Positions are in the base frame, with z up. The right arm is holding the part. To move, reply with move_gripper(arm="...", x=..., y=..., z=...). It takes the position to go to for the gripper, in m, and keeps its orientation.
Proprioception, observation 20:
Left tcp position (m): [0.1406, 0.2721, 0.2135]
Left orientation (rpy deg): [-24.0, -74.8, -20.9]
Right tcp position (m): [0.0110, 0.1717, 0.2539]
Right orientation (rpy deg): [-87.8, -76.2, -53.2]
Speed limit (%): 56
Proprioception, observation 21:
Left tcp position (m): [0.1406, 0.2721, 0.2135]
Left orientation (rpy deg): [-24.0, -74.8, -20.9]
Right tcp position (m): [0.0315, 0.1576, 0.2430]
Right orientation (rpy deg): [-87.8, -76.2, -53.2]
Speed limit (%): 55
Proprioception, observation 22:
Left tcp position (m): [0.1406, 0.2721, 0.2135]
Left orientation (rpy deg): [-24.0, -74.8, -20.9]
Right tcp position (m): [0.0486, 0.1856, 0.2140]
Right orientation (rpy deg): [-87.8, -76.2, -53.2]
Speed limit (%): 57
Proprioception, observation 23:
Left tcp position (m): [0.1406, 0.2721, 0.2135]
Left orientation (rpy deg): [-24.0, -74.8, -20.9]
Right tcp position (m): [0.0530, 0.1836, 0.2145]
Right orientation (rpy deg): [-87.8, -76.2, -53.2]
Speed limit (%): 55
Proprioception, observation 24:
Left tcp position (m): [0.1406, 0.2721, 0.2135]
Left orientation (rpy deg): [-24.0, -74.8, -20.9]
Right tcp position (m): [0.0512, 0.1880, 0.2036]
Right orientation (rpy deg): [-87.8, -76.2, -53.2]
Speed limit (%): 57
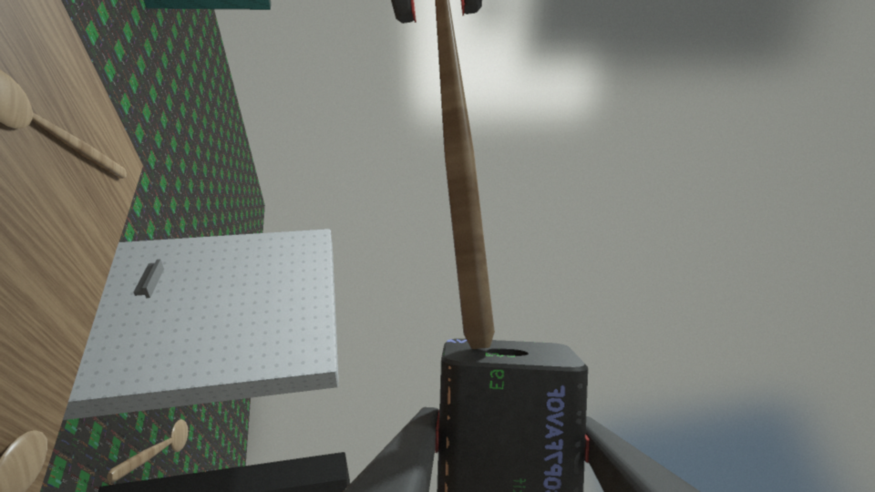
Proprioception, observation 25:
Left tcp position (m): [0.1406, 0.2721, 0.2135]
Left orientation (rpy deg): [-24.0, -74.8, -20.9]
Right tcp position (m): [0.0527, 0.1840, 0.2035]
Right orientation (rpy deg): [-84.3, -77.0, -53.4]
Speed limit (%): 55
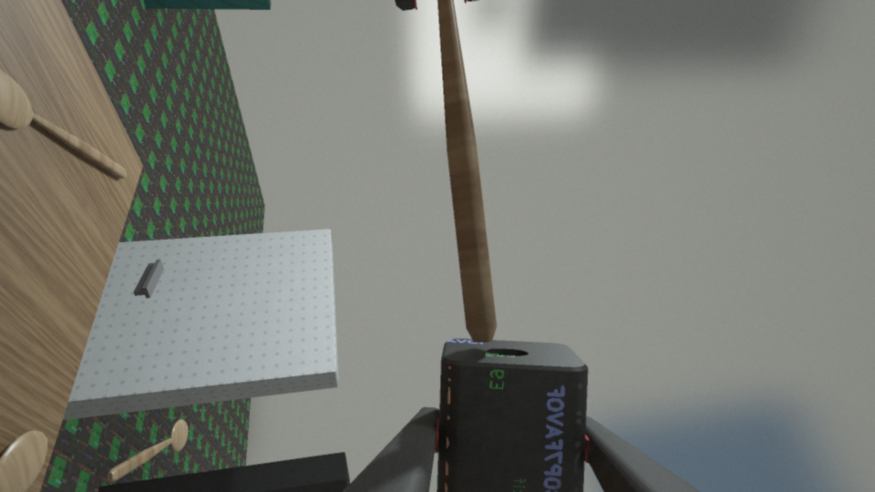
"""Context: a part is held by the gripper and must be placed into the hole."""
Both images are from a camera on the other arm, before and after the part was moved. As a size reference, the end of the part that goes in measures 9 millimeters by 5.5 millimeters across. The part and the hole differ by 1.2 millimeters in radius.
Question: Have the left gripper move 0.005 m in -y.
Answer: move_gripper(arm="left", x=0.1406, y=0.2671, z=0.2135)
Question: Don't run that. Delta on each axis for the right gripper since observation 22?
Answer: [0.0041, -0.0016, -0.0105]
